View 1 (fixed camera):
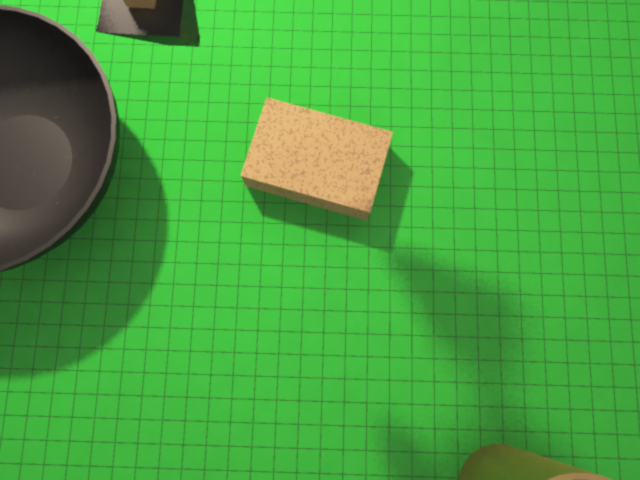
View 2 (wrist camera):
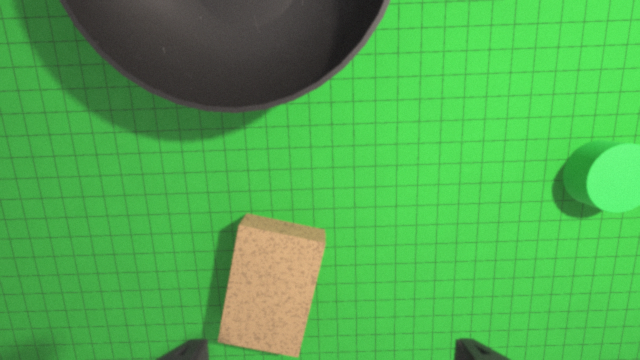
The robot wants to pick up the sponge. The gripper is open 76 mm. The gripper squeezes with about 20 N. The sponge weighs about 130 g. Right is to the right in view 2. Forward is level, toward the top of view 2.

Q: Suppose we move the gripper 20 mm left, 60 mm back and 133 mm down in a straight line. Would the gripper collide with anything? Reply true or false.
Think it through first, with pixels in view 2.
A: Path of the gripper's tip: [331, 359] to [297, 298]
Height above the table: 165 mm to 33 mm
Nothing is in the way.
Answer: false
